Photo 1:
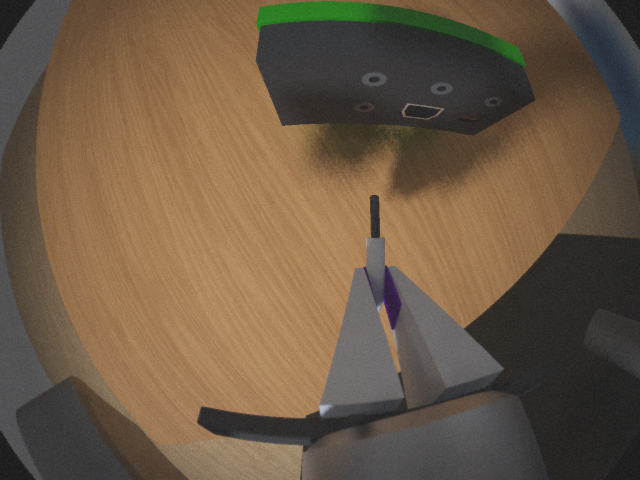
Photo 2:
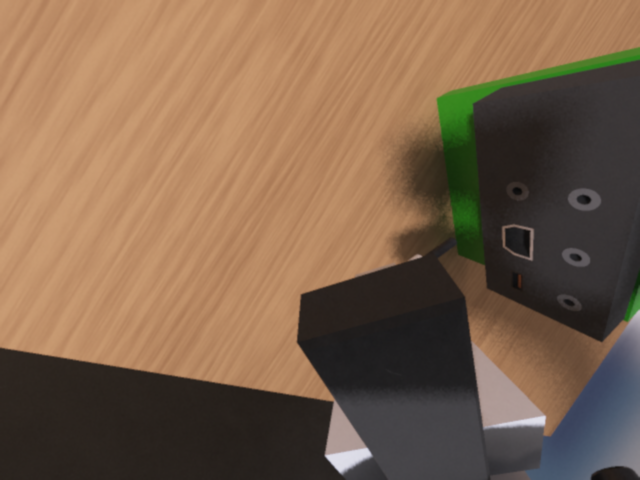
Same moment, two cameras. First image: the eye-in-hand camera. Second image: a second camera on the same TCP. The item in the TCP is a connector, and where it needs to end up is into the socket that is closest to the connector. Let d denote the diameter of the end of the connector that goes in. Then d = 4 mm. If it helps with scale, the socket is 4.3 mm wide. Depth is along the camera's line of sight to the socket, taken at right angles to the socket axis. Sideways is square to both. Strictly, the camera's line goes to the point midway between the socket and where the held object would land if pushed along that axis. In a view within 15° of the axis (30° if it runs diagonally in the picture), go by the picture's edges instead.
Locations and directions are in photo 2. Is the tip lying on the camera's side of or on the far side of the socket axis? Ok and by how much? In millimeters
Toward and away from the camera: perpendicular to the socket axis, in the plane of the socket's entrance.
Far side, 0.7 mm
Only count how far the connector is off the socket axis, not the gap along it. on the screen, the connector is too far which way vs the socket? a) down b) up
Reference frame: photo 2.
a
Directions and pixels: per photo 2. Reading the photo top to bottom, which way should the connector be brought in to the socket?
Toward the top
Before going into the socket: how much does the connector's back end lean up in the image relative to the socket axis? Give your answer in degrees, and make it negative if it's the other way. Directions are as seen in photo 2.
0.2
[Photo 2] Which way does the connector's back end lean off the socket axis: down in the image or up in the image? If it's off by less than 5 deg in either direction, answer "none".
none
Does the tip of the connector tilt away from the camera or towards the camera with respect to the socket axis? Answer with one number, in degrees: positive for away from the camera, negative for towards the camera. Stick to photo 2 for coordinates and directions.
0.2
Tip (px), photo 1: (374, 195)
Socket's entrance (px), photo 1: (364, 107)
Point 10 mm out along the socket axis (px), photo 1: (366, 126)
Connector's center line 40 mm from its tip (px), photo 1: (375, 288)
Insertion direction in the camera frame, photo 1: [-0.03, -1.00, -0.06]
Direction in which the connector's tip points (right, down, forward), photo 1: [-0.03, -1.00, -0.06]
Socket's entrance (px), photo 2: (517, 191)
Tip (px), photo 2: (453, 240)
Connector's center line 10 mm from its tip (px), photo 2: (436, 252)
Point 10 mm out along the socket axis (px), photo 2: (502, 201)
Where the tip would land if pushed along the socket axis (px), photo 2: (518, 193)
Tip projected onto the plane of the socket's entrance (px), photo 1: (367, 107)
